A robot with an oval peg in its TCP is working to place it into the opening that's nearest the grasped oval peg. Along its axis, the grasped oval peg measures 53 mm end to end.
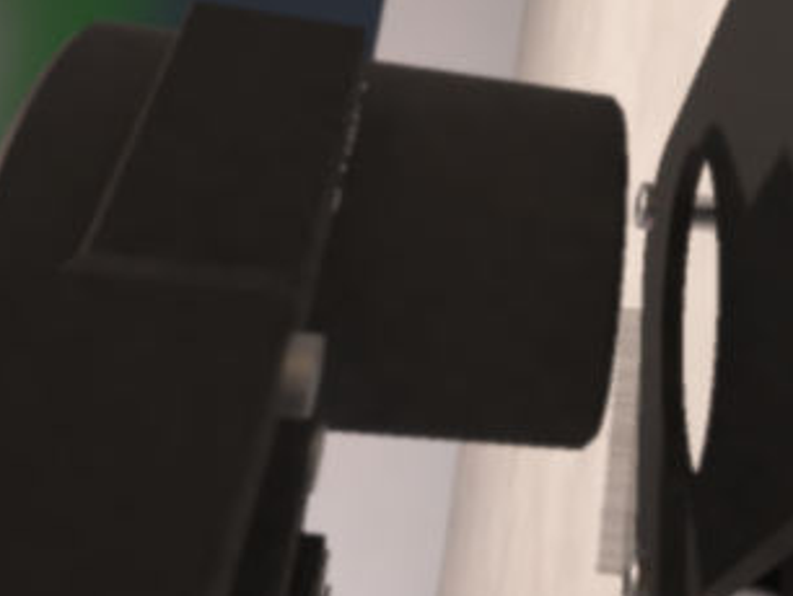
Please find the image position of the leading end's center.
[607, 259]
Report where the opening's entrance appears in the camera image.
[686, 304]
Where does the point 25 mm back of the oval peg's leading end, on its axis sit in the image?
[352, 229]
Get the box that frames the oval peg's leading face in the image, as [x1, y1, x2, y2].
[587, 107, 629, 438]
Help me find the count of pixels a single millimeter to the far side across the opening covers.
2.1
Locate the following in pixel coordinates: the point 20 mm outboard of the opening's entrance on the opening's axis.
[498, 283]
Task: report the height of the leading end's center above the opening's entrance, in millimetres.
9.8
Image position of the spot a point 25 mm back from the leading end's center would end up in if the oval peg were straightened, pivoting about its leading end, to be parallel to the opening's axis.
[352, 229]
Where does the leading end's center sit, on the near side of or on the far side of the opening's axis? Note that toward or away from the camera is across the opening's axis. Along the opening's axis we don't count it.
near side
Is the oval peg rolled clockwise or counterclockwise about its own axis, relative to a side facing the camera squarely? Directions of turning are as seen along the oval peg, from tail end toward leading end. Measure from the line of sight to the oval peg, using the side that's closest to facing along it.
counterclockwise
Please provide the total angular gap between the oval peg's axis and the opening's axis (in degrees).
0
